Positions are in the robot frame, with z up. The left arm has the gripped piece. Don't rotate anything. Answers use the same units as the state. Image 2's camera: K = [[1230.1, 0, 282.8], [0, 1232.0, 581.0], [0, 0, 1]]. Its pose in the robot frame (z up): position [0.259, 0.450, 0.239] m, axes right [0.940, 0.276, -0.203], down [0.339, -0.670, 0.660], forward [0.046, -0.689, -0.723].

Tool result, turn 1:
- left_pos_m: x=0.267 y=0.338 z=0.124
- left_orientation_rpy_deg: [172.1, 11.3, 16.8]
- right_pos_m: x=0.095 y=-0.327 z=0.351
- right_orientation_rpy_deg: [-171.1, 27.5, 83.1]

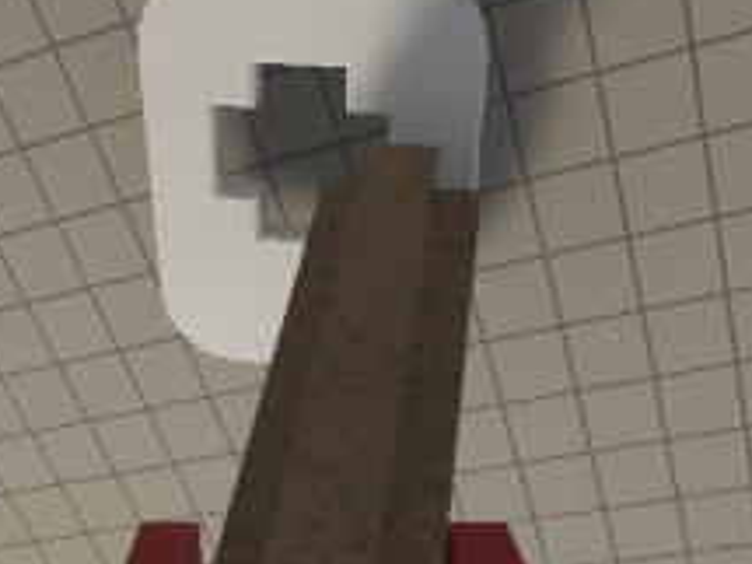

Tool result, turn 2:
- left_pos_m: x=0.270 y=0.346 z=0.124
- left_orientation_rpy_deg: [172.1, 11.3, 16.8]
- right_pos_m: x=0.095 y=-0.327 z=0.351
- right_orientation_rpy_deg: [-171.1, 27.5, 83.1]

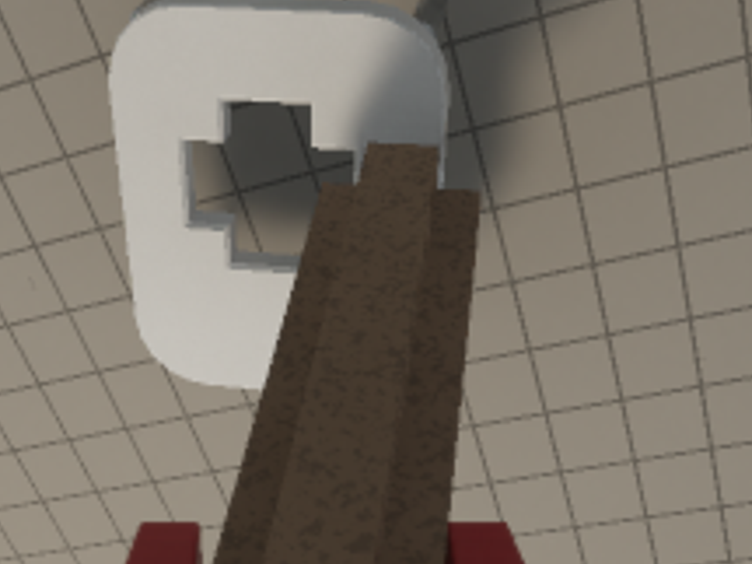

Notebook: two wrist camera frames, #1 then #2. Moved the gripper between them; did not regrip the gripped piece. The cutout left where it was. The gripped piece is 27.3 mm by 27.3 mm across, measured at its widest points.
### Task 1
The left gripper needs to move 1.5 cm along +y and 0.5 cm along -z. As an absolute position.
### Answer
x=0.270 y=0.361 z=0.119
